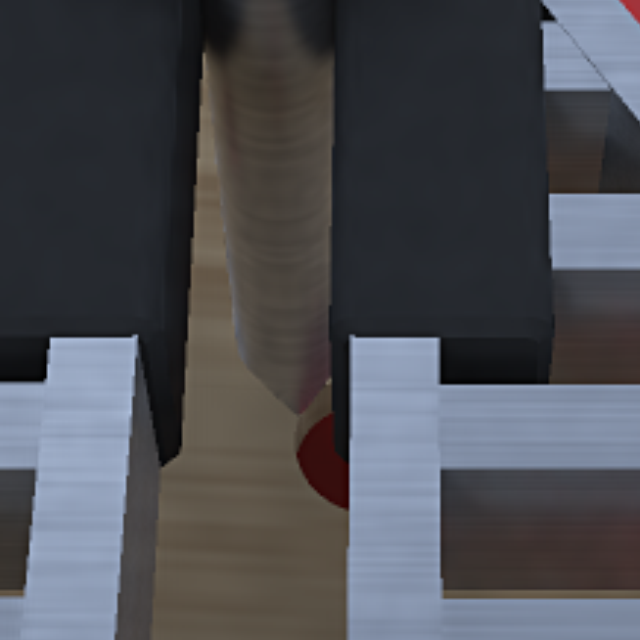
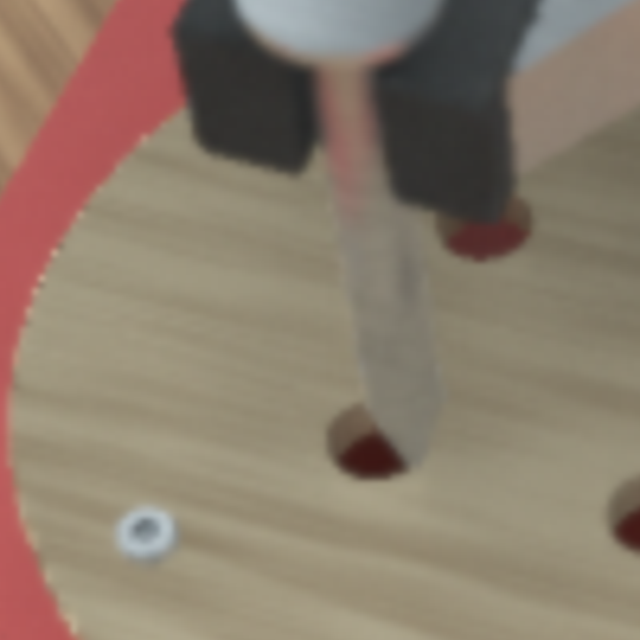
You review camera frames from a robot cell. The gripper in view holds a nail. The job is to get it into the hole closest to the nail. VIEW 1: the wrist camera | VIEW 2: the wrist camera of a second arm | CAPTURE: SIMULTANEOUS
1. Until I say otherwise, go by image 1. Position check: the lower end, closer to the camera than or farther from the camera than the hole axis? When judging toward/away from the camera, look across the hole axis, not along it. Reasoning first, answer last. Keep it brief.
Image 1: lower end at (298, 407), hole at (368, 441)
Image 2: lower end at (415, 467), hole at (376, 439)
Let g be the gap along the axis, d the offset away from image 1's camera, and s the offset to the right in image 1
s ≈ -3.7 mm
In image 1 it looks 1.4 mm out along the axis: 0.4 g + 0.92 d + 0.03 s = 1.4
In image 2 it looks -2.5 mm out along the axis: 0.62 g - 0.66 d + 0.43 s = -2.5
Solving: g = 0.2 mm, d = 1.6 mm
=> Farther

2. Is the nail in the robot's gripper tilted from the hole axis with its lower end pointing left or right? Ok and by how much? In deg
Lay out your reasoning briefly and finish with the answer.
Lower end at (298, 407)
30 mm back along its center line: (277, 105)
If it were straight, that would be at (310, 107)
The difference has a component of 33.1 px left
At about 23.85 px/mm, that's 33.1 / 23.85 = 1.4 mm
Its rear end leans asin(1.4 / 30) = 3° that way, so its lower end points right
=> Right, 3°

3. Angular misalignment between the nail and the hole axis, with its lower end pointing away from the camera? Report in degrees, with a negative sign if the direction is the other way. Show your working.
Lower end at (298, 407)
30 mm back along its center line: (277, 105)
If it were straight, that would be at (310, 107)
The difference has a component of 0.5 px farther from the camera
At about 20.71 px/mm, that's 0.5 / 20.71 = 0.0 mm
Its rear end leans asin(0.0 / 30) = 0° that way
=> 0

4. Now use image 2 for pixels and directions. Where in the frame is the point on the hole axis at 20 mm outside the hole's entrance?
(334, 262)

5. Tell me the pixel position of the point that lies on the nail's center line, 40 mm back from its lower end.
(356, 92)

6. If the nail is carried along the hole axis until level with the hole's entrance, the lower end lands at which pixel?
(415, 468)

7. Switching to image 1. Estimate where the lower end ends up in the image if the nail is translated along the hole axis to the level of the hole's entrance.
(298, 408)
